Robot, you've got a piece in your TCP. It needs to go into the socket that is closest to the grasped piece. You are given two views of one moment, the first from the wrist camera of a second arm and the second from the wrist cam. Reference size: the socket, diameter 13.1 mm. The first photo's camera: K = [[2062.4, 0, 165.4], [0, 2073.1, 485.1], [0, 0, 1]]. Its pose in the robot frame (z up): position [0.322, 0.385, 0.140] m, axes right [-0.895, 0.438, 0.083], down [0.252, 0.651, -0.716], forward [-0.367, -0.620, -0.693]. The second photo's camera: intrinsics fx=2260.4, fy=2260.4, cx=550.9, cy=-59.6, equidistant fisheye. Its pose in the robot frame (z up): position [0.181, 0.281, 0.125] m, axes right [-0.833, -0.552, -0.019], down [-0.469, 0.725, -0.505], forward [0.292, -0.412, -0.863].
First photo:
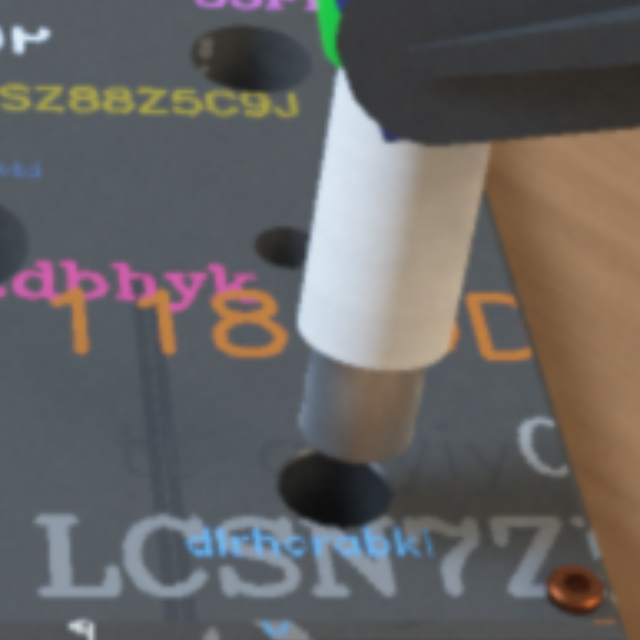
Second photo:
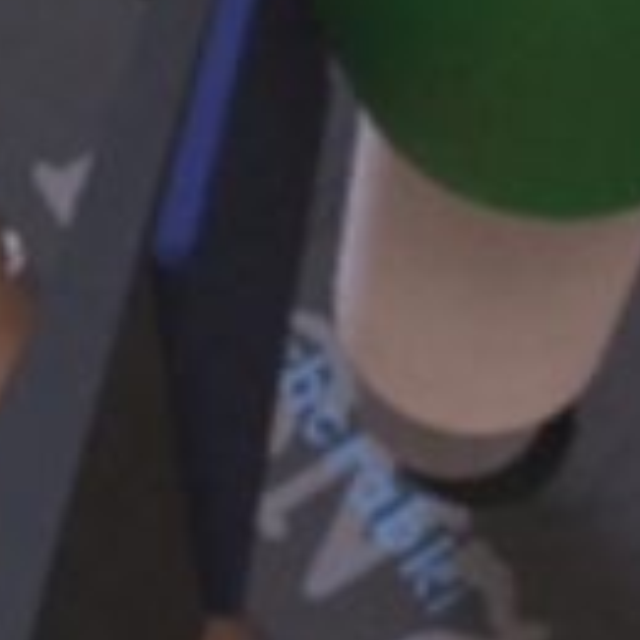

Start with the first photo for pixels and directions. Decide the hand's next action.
Swing the piece's top 10 degrees towards the camera, pivoting on its tip. Move the piece 1 mm left and 2 mm away from the camera. Then guide it straight in.
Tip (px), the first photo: (354, 433)
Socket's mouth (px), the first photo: (334, 487)
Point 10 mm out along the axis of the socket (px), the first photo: (346, 424)
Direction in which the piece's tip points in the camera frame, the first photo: [-0.11, 0.83, 0.55]
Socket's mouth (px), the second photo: (481, 416)
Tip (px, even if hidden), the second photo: (449, 390)
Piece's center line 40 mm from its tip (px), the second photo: (533, 86)
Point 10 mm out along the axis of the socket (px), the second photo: (474, 369)
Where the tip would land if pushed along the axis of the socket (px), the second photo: (458, 439)
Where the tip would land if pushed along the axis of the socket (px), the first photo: (341, 500)
